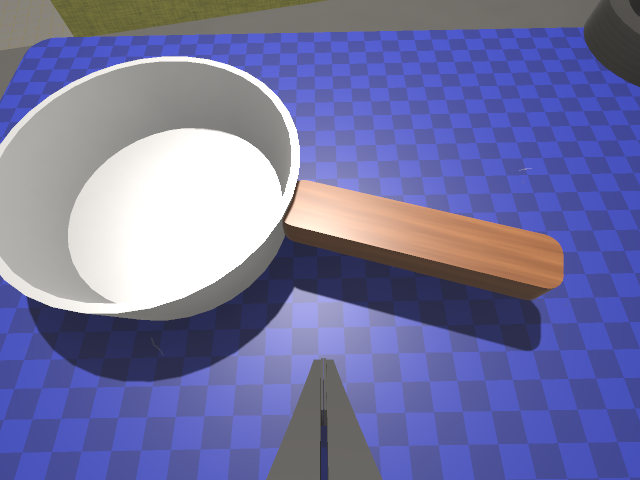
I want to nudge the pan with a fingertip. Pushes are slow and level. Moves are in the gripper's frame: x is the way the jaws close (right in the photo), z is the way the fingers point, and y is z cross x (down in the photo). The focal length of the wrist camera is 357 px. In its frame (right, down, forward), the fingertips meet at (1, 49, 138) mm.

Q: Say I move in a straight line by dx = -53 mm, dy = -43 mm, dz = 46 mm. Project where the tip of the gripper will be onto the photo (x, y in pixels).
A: (209, 224)

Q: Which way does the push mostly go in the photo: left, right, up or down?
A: up

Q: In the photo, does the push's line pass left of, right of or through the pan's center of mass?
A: Through it

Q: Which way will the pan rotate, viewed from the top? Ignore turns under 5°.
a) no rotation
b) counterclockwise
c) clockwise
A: a

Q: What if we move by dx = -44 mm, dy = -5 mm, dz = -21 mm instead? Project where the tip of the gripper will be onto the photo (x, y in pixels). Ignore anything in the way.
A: (189, 396)
